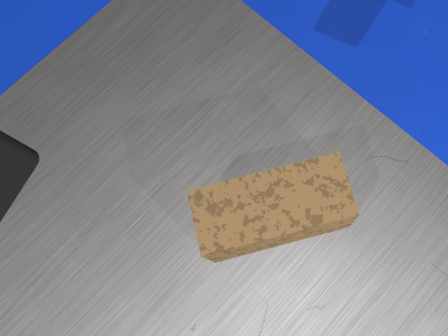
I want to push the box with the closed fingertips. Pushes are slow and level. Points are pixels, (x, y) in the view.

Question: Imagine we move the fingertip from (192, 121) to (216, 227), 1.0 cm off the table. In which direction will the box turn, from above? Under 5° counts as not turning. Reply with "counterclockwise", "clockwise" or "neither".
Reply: counterclockwise
